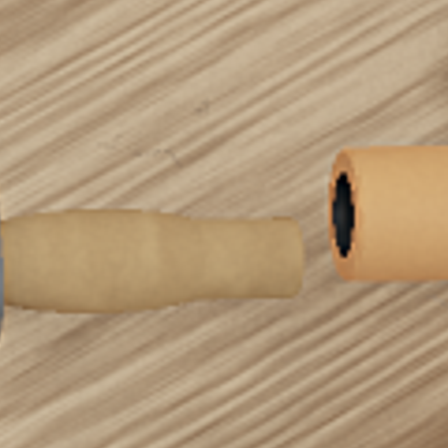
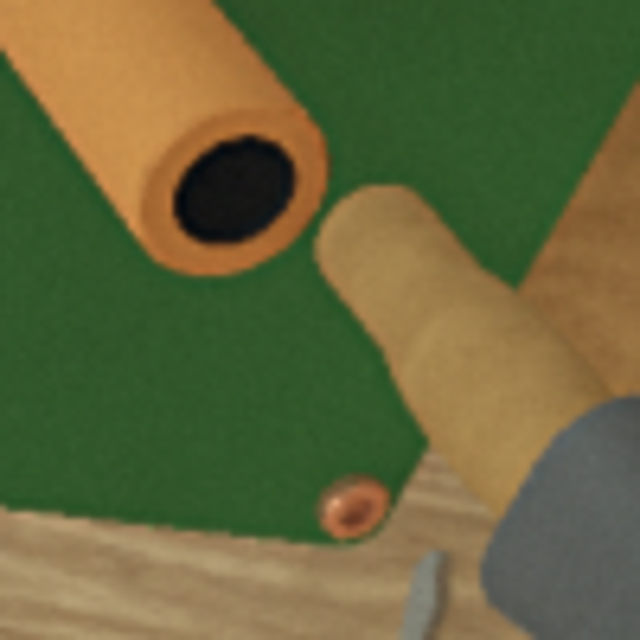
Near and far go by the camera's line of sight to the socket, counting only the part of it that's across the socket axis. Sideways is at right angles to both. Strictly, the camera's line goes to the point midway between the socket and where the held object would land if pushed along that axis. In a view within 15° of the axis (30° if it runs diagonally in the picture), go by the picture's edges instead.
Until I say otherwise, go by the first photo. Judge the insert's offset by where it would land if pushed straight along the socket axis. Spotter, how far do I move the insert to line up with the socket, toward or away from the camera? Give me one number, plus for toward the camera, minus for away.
+7.5 mm
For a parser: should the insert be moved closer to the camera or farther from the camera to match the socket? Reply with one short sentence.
It should be moved closer to the camera.
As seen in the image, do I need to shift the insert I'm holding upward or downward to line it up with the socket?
upward
